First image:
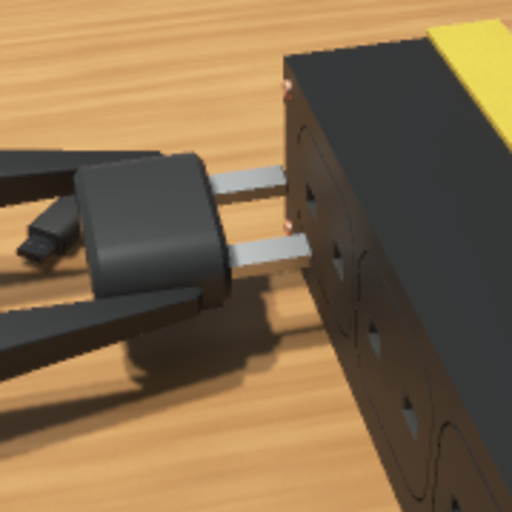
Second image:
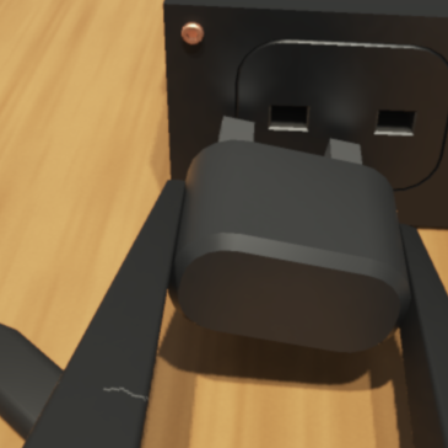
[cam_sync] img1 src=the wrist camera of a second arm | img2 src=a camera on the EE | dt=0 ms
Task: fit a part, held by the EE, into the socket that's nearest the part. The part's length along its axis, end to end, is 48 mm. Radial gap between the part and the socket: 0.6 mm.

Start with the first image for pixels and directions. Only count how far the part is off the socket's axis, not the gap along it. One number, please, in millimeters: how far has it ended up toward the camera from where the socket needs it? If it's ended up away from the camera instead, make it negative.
-10 mm

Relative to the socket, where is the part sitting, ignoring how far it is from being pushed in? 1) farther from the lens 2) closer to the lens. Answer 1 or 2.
1

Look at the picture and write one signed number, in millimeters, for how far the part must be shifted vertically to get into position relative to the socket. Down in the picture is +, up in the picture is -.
+4 mm
